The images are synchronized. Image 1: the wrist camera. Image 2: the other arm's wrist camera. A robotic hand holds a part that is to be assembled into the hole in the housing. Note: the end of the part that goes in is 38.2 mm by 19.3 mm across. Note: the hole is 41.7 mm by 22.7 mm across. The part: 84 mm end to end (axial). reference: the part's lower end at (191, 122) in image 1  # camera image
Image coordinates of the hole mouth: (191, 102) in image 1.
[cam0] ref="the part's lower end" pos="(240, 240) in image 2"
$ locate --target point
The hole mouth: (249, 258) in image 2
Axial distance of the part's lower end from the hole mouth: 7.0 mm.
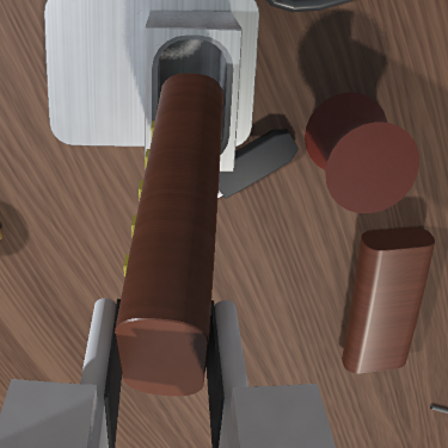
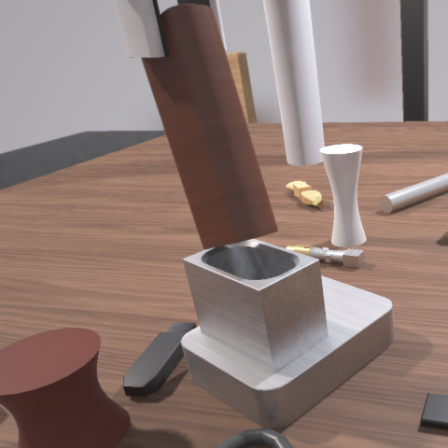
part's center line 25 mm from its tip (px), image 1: (184, 176)
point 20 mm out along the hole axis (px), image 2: (240, 212)
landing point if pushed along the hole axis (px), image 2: (243, 256)
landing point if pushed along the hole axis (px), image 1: (190, 115)

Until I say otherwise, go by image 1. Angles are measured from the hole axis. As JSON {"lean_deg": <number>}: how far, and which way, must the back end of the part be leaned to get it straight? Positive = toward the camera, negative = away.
{"lean_deg": 19}

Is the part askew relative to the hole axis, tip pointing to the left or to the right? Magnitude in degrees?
7 degrees right

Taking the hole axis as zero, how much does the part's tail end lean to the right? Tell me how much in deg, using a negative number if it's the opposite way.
-7

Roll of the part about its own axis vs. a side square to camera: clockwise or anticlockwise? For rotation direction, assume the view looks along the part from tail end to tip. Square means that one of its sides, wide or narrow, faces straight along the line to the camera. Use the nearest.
anticlockwise

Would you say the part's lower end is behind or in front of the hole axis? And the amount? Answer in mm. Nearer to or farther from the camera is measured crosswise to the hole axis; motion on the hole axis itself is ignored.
4.3 mm behind

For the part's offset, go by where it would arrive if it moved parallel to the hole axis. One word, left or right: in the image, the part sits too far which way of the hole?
left

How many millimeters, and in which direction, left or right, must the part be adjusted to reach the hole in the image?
0.6 mm, right
